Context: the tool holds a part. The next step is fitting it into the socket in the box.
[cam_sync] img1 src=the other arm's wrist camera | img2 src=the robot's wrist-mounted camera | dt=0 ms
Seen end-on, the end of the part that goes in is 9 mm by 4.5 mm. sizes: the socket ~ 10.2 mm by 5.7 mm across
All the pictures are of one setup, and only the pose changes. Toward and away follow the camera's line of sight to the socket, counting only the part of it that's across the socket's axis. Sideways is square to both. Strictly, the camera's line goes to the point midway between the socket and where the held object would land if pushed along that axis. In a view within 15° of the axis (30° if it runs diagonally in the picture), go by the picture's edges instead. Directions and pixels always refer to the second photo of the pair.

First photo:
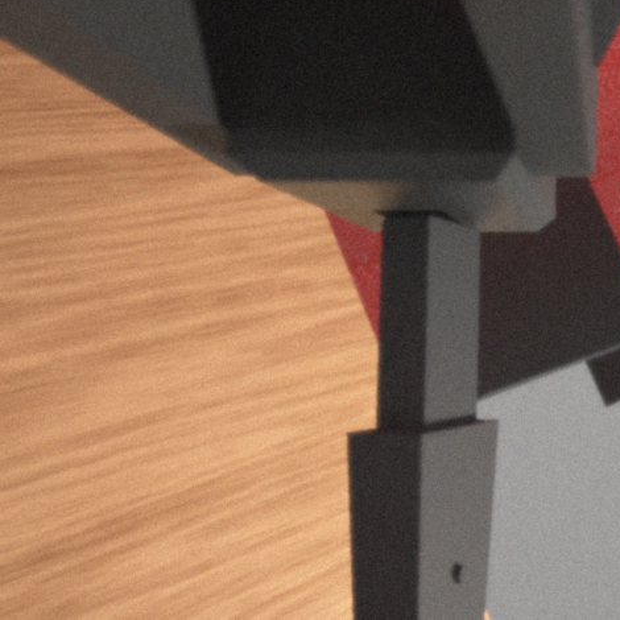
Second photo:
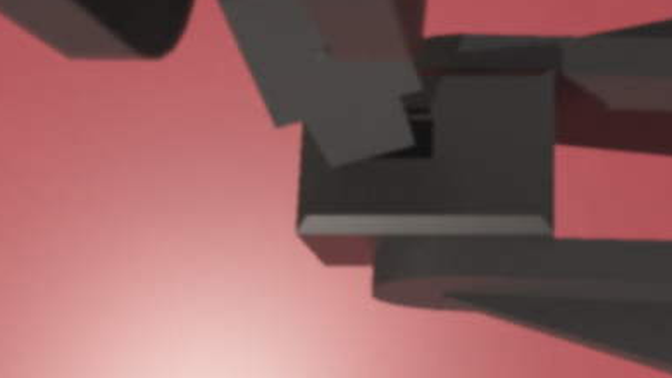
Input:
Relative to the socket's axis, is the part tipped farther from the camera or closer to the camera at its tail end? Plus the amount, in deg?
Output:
0 degrees
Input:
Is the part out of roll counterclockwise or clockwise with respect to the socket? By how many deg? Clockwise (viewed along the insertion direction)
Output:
counterclockwise, 16 degrees
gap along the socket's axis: 0.1 mm

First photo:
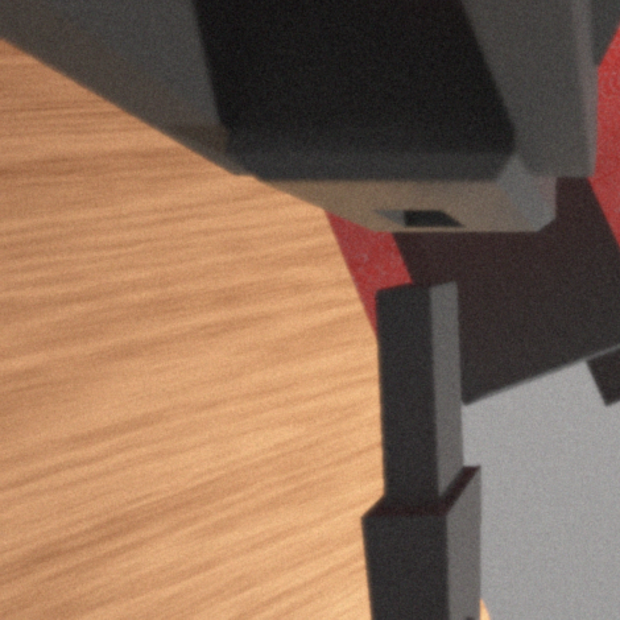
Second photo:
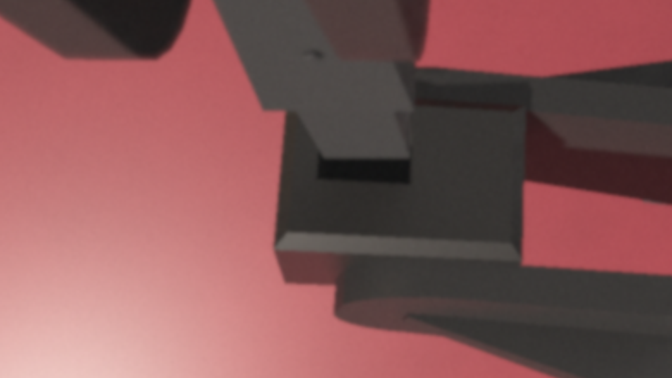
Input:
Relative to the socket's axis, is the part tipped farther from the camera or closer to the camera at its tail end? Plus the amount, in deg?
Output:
closer, 1 degree
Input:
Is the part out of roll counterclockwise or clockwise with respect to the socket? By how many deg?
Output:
counterclockwise, 1 degree
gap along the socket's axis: 5.7 mm

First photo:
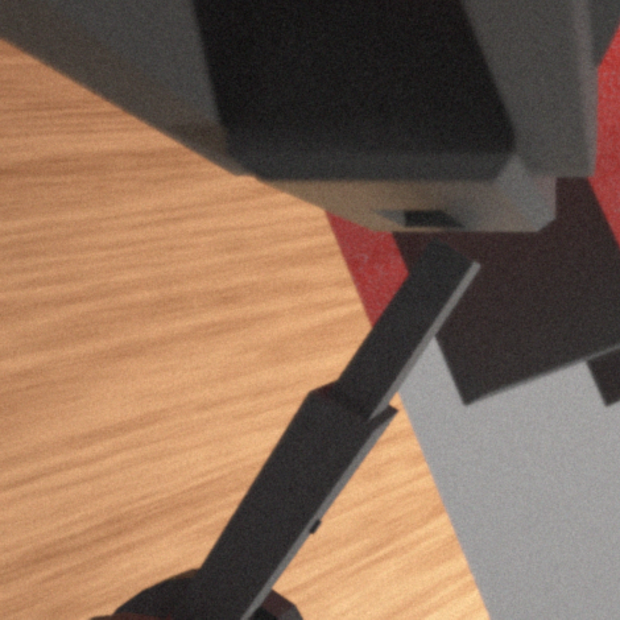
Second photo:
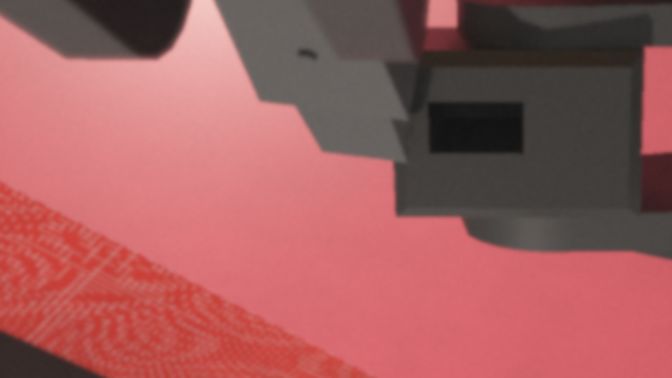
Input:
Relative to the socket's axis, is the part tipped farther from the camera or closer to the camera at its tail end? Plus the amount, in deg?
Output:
closer, 30 degrees
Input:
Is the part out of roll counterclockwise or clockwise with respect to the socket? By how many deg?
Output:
clockwise, 7 degrees
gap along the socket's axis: 1.5 mm

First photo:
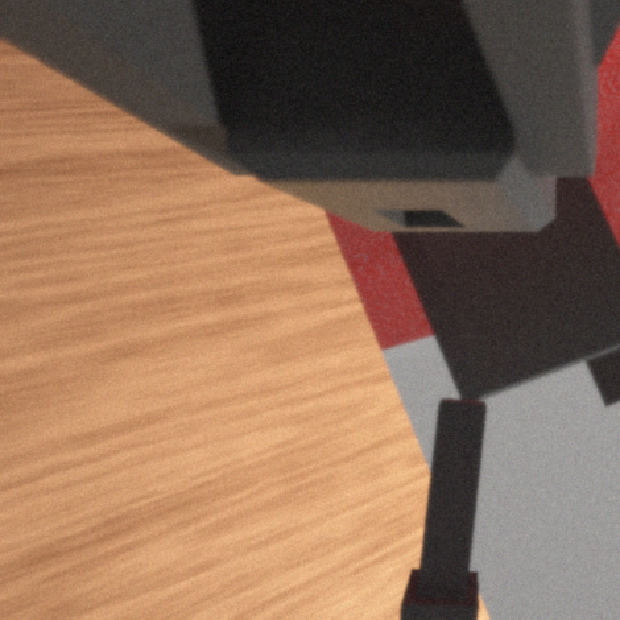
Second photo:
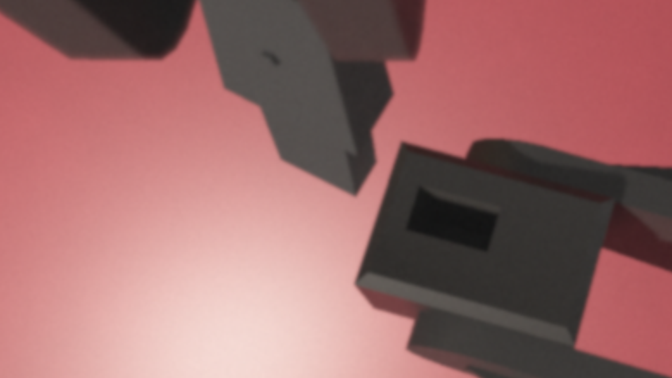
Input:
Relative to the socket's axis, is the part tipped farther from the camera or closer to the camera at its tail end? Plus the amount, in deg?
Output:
farther, 2 degrees
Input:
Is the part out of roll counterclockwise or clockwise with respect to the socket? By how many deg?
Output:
clockwise, 11 degrees
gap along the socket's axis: 16.3 mm

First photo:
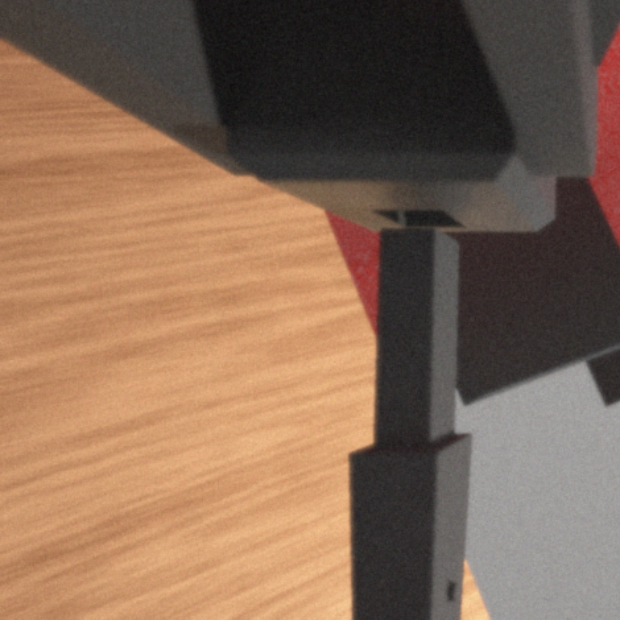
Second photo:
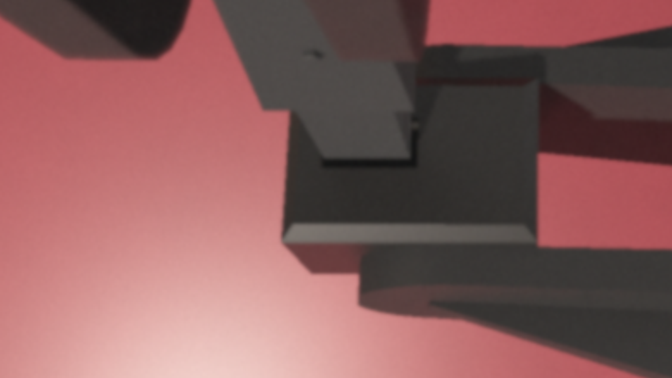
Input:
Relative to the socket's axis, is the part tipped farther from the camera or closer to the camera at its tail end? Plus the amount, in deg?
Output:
0 degrees
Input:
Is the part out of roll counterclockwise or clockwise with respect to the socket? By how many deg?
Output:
0 degrees
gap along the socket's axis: 1.4 mm
